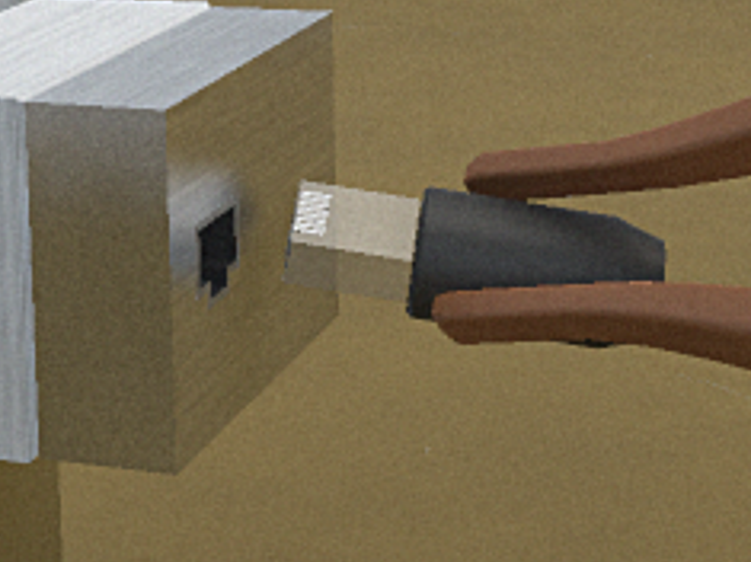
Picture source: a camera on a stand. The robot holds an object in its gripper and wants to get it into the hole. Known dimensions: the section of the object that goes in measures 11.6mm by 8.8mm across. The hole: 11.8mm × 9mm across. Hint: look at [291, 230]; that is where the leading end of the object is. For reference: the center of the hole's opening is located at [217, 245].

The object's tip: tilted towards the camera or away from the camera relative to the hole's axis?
Towards
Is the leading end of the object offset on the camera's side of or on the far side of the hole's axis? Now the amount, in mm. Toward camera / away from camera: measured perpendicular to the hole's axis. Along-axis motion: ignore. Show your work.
Tip at [291, 230], hole at [217, 245]
Gap along the axis ≈ 4.3 mm
Pushed straight in, it lands at [258, 228]
Its miss has a component of 39.1 px away from the camera
Scale that way ≈ 2.84 px/mm
Offset = 39.1 / 2.84 = 13.8 mm
Answer: Far side, 13.8 mm
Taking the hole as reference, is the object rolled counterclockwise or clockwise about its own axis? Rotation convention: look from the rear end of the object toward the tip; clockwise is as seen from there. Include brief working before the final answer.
Across its tip, its midline runs from [288, 258] to [294, 202]
Matched to the hole, that would run from [286, 265] to [296, 196]
So it's rolled about 22° counterclockwise
Answer: Counterclockwise
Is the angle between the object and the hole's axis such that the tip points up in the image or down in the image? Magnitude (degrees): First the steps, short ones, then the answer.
Tip at [291, 230]
30 mm back along its center line: [540, 271]
If it were straight, that would be at [536, 250]
The difference has a component of 20.6 px down in the image
At about 8.56 px/mm, that's 20.6 / 8.56 = 2.4 mm
Its rear end leans asin(2.4 / 30) = 5° that way, so its tip points up in the image
Answer: Up, 5 degrees
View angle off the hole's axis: 70 degrees
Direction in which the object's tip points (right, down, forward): [-0.98, -0.15, 0.12]
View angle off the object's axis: 87 degrees
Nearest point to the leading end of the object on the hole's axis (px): [252, 248]
